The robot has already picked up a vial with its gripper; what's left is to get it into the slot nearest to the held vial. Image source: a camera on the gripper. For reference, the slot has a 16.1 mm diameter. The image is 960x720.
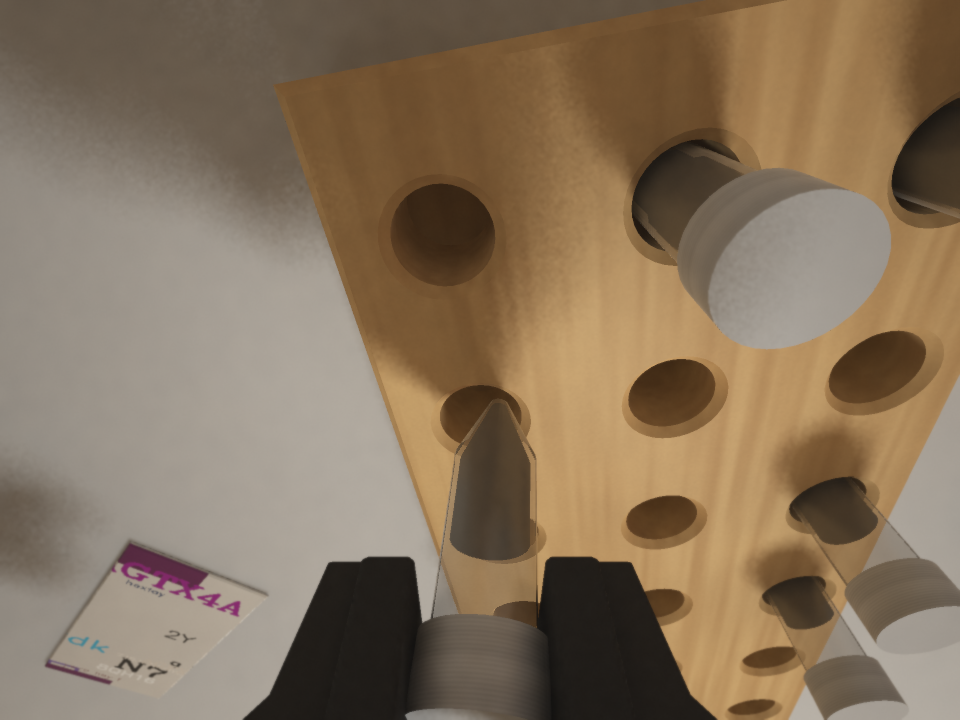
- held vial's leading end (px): (499, 405)
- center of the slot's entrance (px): (480, 423)
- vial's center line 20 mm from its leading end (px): (492, 501)
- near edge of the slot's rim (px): (479, 390)
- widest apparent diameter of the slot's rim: 83 px
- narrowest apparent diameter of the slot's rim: 63 px
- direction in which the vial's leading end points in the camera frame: [0.08, -0.67, 0.73]
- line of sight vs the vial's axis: 48°
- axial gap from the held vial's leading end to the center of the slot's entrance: 1 mm
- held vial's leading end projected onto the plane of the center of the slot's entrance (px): (498, 401)
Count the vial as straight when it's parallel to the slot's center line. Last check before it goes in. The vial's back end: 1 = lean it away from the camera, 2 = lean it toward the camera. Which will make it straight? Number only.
2
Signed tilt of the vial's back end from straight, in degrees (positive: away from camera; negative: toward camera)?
+9°
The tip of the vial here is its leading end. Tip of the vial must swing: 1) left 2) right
1
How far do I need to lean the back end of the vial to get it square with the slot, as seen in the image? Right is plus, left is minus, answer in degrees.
5°
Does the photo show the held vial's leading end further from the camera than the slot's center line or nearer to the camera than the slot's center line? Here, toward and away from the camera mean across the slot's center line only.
nearer
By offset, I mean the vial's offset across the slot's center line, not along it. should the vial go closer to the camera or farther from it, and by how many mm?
farther from the camera, 5 mm
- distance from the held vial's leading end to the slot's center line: 6 mm
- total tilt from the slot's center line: 10°
